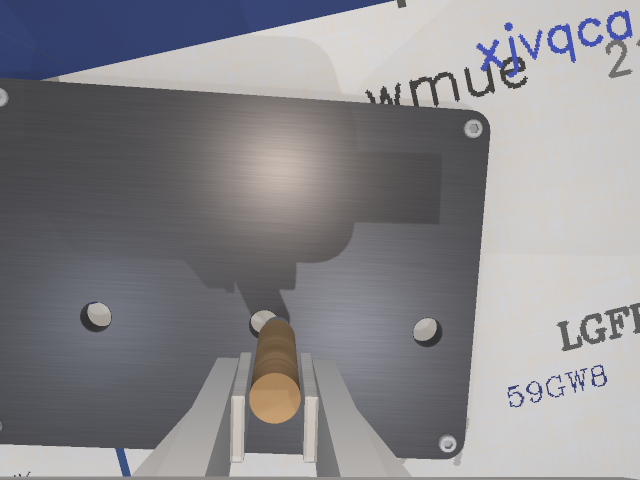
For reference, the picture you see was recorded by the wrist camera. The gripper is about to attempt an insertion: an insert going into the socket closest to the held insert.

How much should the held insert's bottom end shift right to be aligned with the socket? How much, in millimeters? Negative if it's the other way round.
-3.7

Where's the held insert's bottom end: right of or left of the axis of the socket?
Right

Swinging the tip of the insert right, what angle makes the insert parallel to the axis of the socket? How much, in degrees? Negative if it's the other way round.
0

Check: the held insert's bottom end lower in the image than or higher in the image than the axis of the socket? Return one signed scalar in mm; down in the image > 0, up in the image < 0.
1.5

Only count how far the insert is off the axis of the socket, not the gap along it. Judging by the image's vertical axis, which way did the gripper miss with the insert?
Down

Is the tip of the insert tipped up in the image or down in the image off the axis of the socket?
Down

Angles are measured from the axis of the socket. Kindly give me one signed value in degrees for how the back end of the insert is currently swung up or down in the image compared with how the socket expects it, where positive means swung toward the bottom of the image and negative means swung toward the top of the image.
-2°
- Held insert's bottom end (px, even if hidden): (276, 329)
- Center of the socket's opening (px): (264, 324)
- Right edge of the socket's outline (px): (279, 324)
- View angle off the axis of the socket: 13 degrees
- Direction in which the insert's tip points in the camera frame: [-0.06, -0.07, 1.00]
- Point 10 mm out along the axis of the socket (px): (263, 332)
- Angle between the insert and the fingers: 1 degree
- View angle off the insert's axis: 12 degrees

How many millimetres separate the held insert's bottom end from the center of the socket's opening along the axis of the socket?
Unclear when looking along the axis: probably 0 to 17 mm. A look from the side would settle it.
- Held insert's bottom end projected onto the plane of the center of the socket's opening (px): (276, 329)
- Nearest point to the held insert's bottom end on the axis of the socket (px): (264, 325)
